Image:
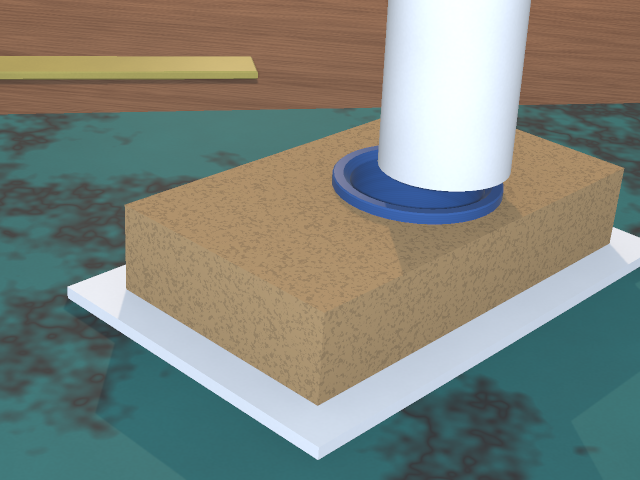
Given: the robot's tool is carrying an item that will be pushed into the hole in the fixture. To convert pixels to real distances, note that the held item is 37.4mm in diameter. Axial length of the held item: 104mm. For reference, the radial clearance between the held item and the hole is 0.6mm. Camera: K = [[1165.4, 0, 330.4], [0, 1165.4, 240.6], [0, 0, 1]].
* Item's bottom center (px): (444, 165)
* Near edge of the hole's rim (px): (414, 205)

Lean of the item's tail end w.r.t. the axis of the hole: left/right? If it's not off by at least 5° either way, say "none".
none
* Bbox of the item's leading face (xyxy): [377, 141, 510, 191]
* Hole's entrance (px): (418, 176)
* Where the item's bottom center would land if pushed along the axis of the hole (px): (442, 180)

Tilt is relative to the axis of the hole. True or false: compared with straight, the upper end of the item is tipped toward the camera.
False

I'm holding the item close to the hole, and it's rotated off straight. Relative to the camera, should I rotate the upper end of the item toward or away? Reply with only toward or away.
toward
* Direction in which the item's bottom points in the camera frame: [-0.04, 0.90, 0.43]
